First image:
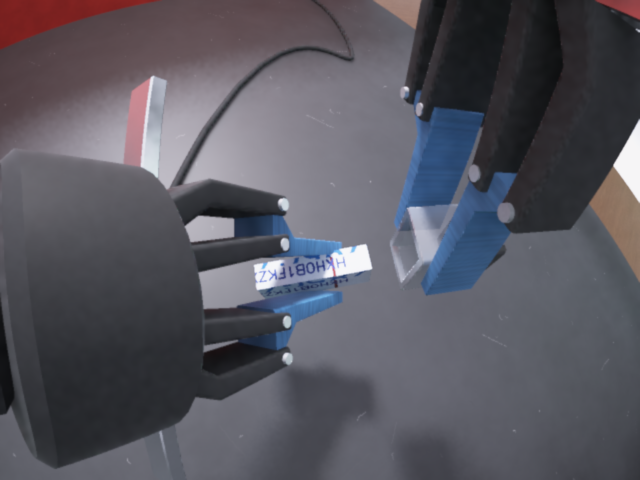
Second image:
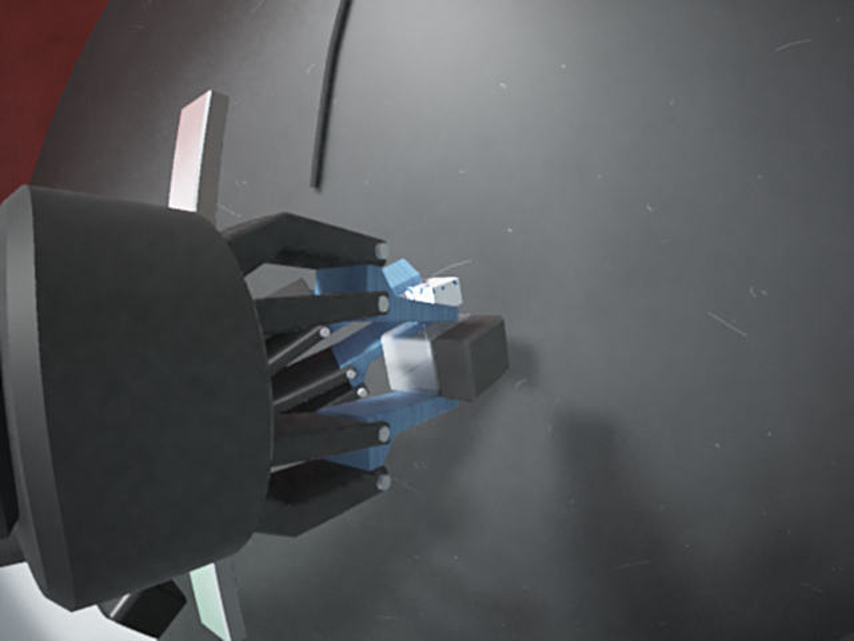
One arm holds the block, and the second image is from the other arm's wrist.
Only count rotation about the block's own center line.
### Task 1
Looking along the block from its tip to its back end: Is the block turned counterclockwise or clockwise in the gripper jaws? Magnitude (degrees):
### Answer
clockwise, 24.0°
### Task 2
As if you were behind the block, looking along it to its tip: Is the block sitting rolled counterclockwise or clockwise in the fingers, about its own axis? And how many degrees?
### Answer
counterclockwise, 24.0°
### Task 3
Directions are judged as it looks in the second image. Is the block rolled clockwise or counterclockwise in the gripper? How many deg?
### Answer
clockwise, 24.0°
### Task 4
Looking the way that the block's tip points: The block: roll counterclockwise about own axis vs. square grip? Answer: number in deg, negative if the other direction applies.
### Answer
24.0
